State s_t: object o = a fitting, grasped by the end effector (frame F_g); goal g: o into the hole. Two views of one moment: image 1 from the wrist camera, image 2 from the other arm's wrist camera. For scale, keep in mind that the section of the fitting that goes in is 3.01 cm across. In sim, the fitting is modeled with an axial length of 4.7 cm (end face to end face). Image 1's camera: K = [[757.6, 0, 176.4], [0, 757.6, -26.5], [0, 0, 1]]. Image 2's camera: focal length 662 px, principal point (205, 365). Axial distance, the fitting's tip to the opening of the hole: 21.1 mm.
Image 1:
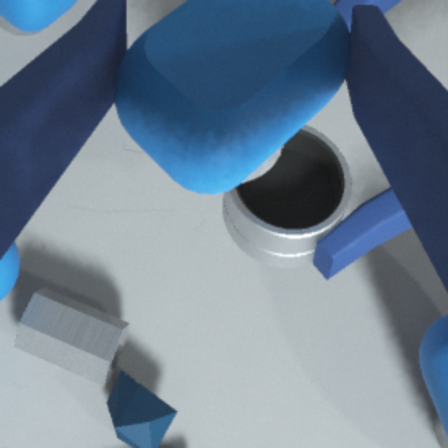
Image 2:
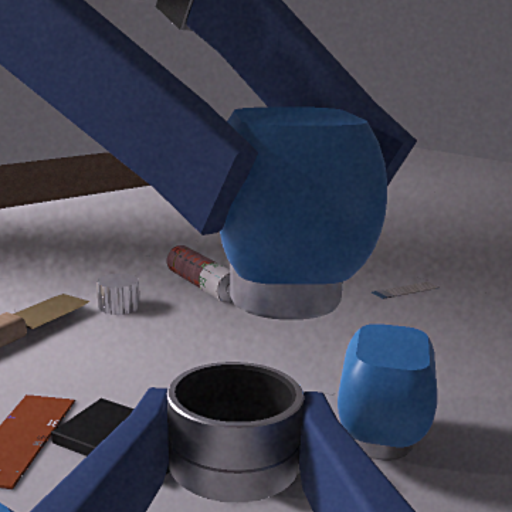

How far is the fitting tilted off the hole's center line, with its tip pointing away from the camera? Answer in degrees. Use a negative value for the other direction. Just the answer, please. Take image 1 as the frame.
0
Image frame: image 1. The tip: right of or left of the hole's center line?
Left
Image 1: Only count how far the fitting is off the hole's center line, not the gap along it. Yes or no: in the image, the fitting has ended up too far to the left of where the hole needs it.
Yes
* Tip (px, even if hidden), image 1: (228, 134)
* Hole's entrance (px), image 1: (288, 175)
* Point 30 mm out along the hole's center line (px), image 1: (301, 123)
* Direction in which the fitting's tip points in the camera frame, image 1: [0.00, 0.66, 0.75]
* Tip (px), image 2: (284, 300)
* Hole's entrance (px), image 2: (235, 390)
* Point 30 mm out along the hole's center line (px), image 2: (237, 285)
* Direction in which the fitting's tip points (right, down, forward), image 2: [0.00, 0.90, 0.44]
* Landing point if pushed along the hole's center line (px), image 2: (280, 369)
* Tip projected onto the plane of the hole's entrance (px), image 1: (224, 170)
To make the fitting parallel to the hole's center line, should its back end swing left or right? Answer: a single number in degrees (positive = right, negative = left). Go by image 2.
0
